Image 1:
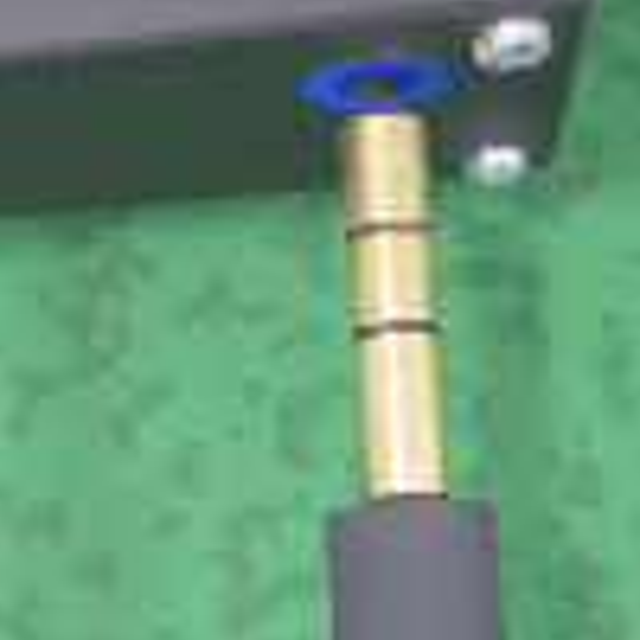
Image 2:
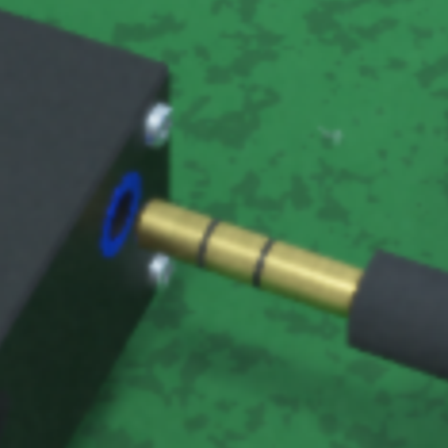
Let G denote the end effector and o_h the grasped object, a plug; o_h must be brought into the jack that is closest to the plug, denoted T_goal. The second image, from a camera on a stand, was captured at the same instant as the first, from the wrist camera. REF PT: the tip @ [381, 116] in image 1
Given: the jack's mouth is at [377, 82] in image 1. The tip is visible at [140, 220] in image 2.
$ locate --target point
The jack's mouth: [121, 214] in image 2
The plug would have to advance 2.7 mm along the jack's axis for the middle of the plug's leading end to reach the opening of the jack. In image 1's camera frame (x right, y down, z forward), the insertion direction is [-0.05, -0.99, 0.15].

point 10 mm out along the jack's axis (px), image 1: [386, 210]
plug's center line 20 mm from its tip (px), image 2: [289, 271]
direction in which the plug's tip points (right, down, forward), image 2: [-0.92, -0.27, 0.27]
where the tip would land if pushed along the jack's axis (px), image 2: [121, 214]
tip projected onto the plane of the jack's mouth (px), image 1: [378, 82]
